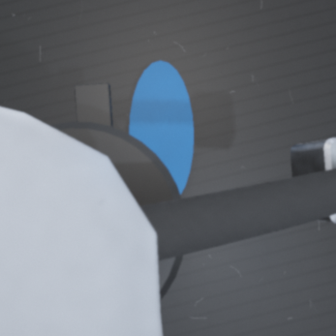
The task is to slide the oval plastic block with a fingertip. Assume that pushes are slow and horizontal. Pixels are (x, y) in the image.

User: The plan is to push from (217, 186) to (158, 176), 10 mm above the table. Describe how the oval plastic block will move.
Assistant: It slides, and turns clockwise by about 20° (seen from above).
